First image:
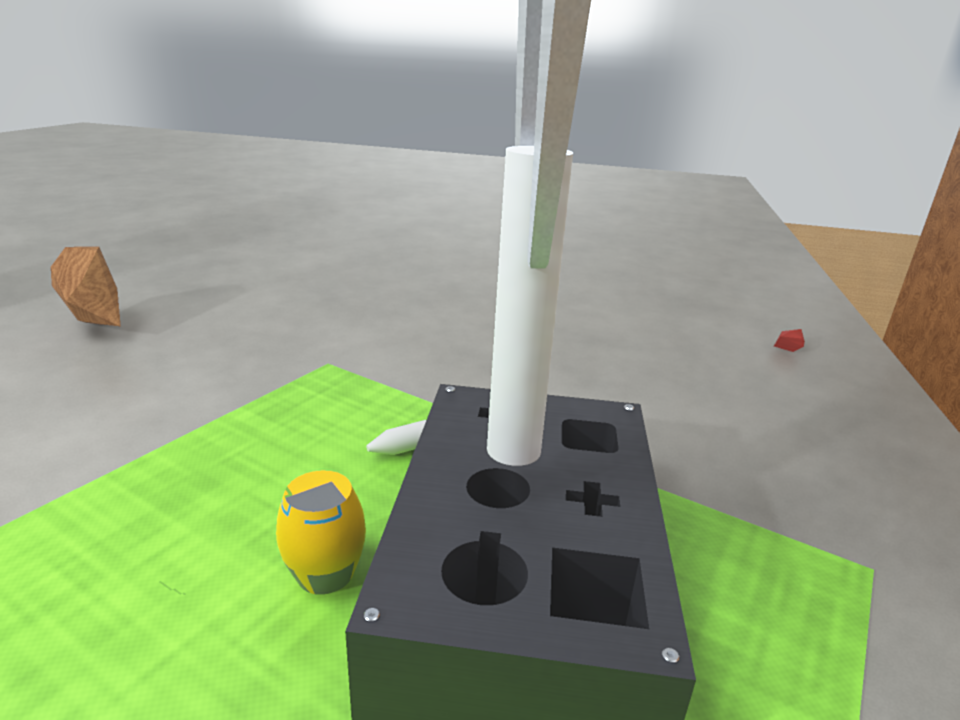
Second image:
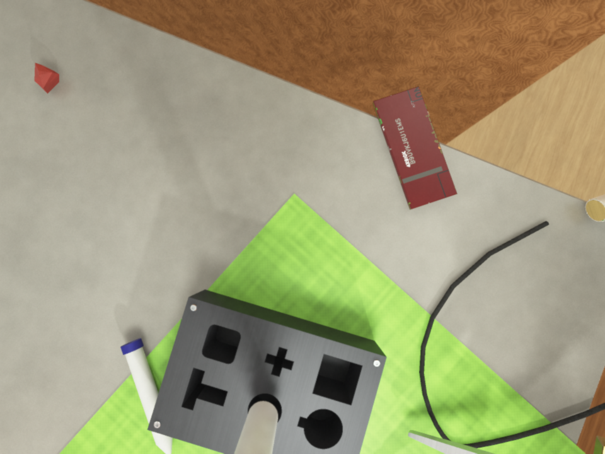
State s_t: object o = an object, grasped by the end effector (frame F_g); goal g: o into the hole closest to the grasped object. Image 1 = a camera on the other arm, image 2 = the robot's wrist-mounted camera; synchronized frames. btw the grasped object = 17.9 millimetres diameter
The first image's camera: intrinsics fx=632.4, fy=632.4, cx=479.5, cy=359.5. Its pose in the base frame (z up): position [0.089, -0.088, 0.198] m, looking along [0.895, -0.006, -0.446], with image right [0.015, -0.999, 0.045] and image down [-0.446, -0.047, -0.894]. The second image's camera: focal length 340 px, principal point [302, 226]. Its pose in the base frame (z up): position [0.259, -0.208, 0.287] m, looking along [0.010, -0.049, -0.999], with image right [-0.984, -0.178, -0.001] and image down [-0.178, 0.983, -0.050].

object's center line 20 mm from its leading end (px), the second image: [258, 435]
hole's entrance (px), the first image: [498, 487]
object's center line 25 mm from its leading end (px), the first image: [519, 383]
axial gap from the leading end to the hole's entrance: 15.8 mm
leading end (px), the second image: [263, 416]
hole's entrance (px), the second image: [264, 410]
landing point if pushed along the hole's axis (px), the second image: [265, 404]
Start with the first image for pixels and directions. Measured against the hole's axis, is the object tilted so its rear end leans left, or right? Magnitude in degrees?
0°
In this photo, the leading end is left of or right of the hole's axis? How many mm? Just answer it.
4.3 mm right
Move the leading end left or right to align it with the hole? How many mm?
4.3 mm left
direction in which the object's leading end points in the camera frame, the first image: [-0.05, 0.90, 0.44]
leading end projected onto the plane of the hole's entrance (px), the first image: [510, 487]
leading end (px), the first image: [513, 449]
